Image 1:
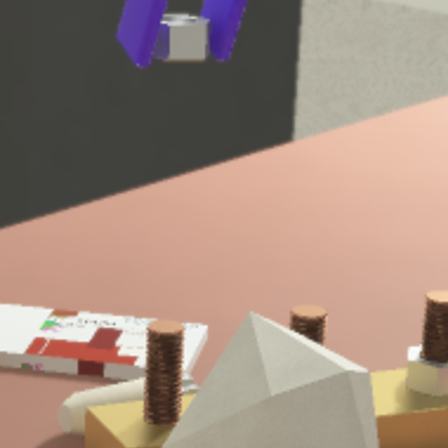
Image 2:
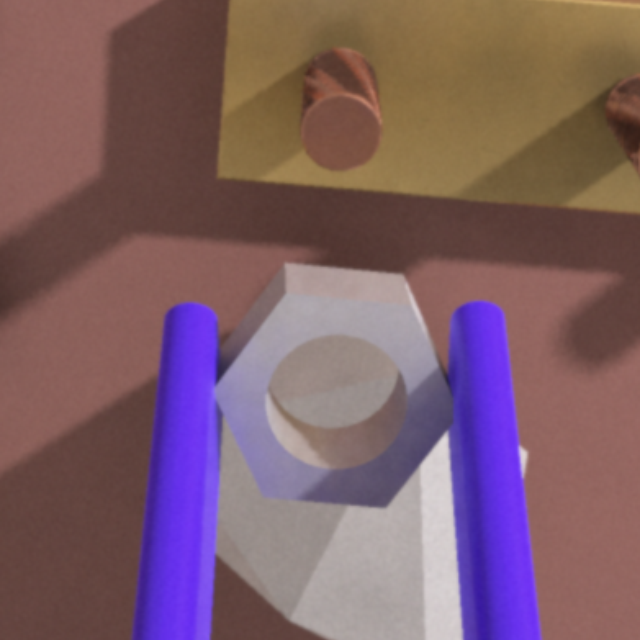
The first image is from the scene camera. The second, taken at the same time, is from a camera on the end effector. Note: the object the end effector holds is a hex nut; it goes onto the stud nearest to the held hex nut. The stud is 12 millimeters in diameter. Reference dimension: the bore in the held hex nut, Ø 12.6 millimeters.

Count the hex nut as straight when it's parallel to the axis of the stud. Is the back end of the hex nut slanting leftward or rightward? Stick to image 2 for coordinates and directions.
It slants rightward.

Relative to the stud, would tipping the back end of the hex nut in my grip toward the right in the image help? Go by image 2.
No

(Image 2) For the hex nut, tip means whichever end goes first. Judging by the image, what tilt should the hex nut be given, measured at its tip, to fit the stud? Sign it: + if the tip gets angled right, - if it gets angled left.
2.1°

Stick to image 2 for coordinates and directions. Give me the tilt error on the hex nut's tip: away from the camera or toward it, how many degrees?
Away from the camera, 4.1°

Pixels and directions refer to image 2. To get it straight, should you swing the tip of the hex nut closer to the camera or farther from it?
closer

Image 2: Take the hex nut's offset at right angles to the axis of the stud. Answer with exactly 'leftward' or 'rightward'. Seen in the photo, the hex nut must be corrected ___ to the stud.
rightward

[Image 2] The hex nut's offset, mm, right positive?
-1.4 mm
